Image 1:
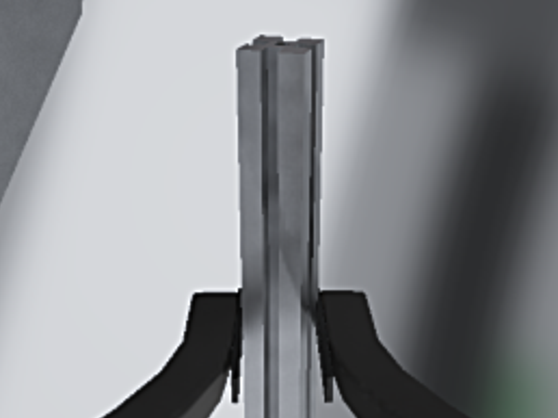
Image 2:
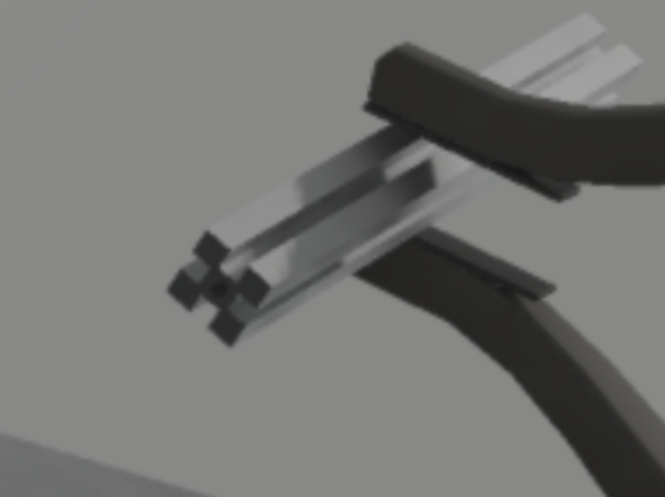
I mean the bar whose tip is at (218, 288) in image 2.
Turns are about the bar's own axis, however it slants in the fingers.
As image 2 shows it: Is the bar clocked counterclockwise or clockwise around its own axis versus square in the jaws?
clockwise

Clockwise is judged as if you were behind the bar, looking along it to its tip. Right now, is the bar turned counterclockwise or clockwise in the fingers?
counterclockwise

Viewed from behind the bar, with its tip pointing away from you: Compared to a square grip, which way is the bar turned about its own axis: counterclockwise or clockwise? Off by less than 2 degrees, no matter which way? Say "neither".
counterclockwise
